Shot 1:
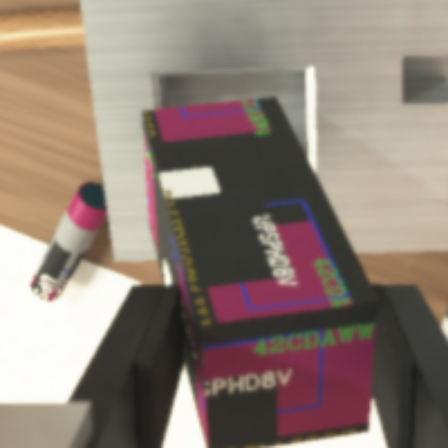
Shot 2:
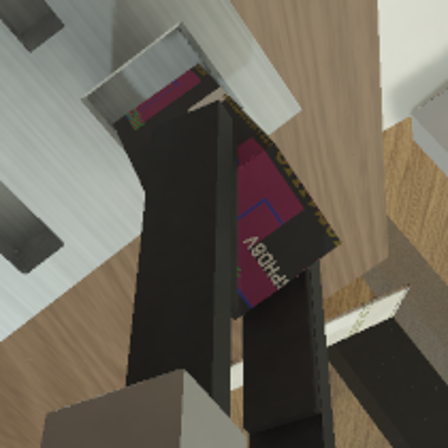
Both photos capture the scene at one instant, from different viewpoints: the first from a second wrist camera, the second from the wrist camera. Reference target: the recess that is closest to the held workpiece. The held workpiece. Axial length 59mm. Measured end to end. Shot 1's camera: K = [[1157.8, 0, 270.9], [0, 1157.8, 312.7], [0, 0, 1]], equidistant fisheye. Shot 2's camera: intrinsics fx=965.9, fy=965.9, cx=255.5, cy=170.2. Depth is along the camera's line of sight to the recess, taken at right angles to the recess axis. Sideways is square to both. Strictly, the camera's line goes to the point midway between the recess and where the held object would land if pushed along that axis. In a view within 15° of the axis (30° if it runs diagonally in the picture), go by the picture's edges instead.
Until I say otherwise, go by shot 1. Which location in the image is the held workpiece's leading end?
[211, 162]
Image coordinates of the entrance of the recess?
[236, 140]
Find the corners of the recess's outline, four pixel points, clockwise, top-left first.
[158, 78], [306, 72], [310, 199], [170, 204]
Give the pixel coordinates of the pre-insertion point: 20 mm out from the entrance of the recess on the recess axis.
[233, 200]
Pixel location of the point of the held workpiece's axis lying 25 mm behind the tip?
[239, 241]
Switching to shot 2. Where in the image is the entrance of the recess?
[164, 103]
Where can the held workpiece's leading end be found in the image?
[184, 133]
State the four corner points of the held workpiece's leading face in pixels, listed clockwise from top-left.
[112, 123], [198, 63], [252, 142], [170, 200]
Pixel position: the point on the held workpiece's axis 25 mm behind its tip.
[209, 169]
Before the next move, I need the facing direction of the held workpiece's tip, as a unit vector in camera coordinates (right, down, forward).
[-0.26, -0.32, 0.91]
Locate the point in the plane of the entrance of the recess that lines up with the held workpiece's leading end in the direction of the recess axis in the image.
[172, 117]
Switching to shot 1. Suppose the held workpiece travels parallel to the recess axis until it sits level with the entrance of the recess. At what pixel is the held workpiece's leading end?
[213, 138]
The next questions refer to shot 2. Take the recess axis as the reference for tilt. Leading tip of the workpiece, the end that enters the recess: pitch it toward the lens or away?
Toward the lens
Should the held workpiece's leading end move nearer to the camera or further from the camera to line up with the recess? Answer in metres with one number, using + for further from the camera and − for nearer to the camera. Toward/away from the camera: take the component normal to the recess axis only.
-0.004
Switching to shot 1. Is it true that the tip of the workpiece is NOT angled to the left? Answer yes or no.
no
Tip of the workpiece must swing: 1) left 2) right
2
